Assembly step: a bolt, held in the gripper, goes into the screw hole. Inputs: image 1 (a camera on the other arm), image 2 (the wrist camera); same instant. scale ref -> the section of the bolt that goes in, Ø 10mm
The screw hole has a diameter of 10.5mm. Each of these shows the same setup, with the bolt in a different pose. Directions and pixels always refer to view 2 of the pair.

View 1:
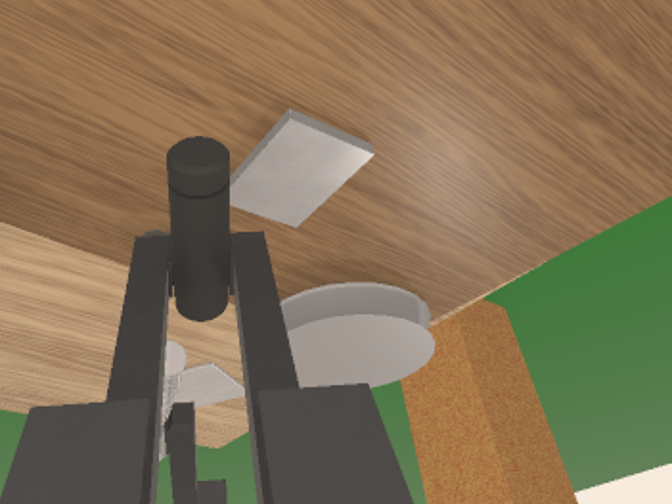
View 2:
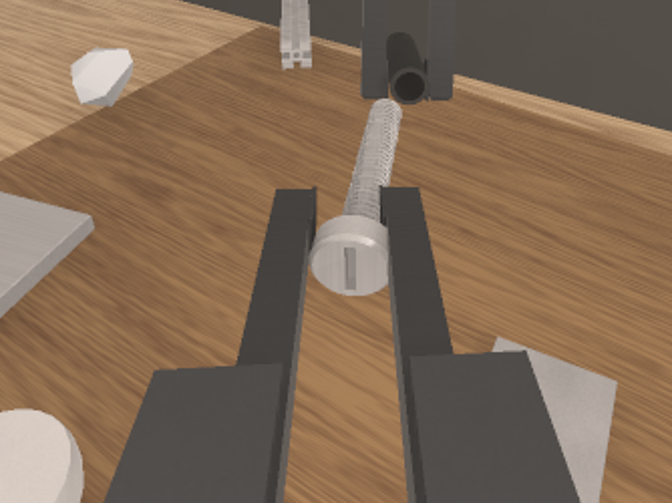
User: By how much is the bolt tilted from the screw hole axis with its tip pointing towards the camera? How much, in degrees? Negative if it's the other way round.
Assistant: 9.3
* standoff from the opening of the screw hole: 22 mm

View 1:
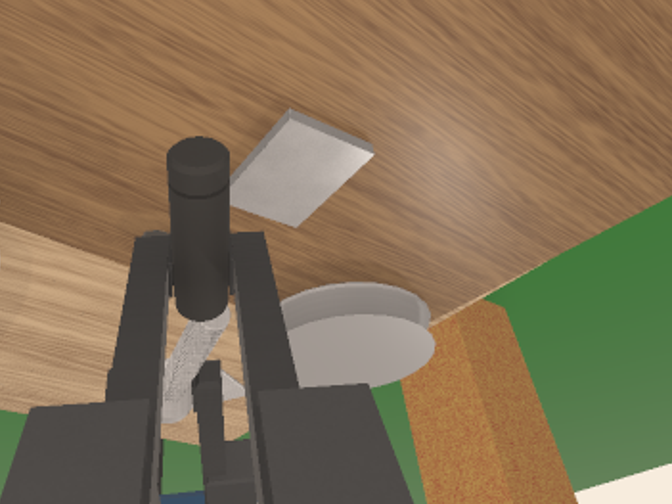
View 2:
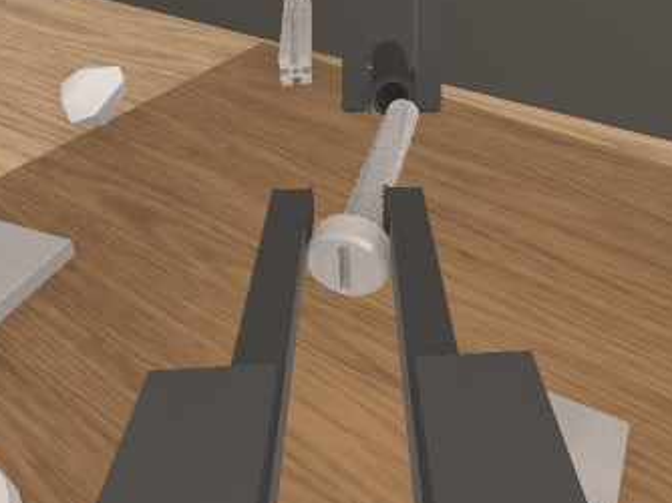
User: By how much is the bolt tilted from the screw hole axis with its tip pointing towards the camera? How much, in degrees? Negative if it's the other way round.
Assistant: 11.8
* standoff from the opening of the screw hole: 7 mm

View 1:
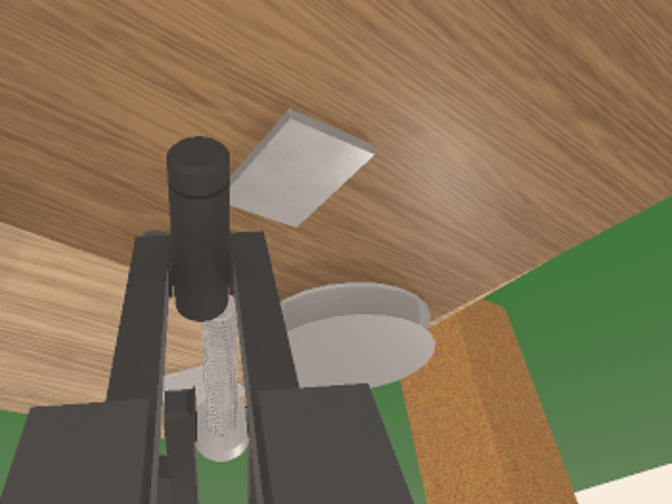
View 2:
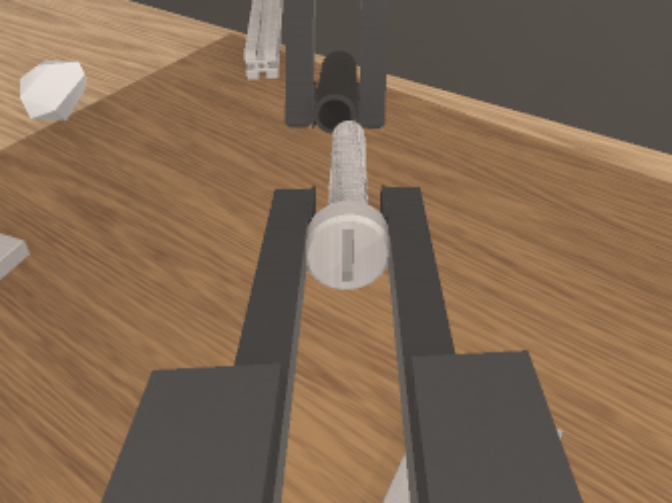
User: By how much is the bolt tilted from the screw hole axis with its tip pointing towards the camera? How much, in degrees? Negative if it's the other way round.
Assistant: -0.4
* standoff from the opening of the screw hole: 6 mm

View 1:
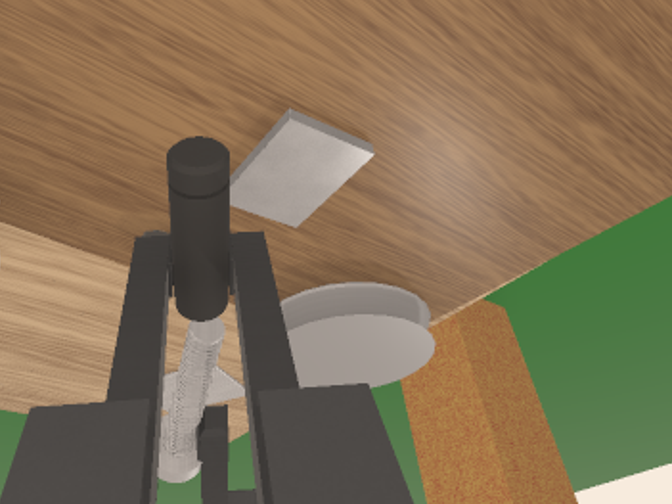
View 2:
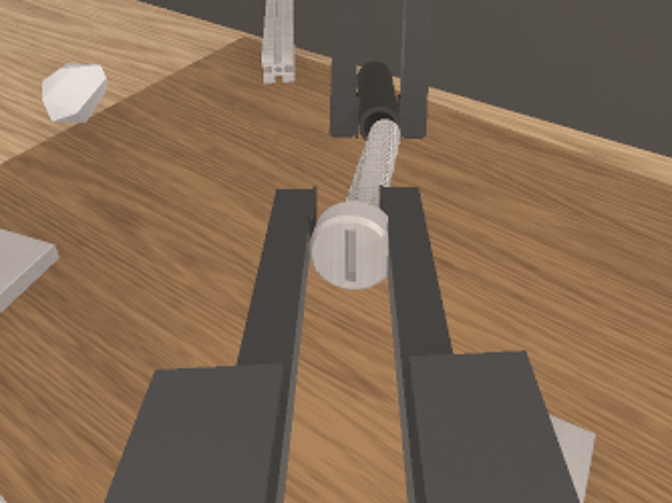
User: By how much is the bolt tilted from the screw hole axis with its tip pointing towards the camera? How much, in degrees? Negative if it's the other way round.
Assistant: -1.0
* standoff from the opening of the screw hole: 9 mm

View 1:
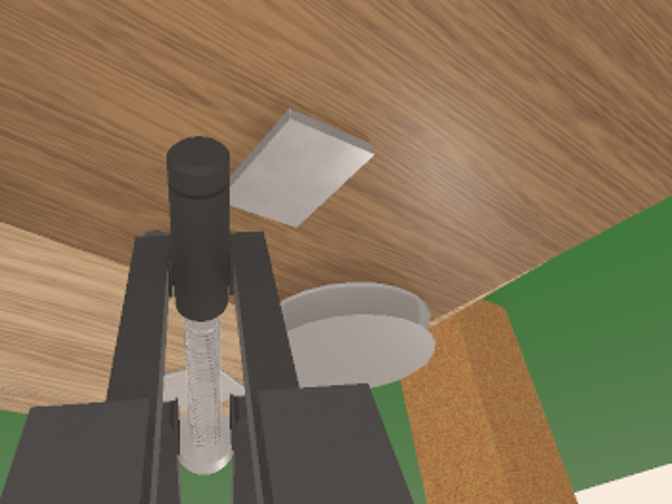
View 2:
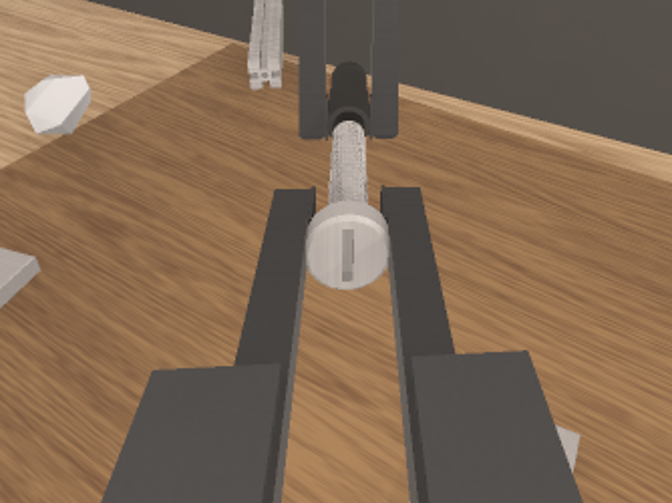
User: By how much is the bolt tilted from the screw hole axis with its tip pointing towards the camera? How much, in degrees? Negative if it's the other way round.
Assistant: 0.0
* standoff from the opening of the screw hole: 6 mm
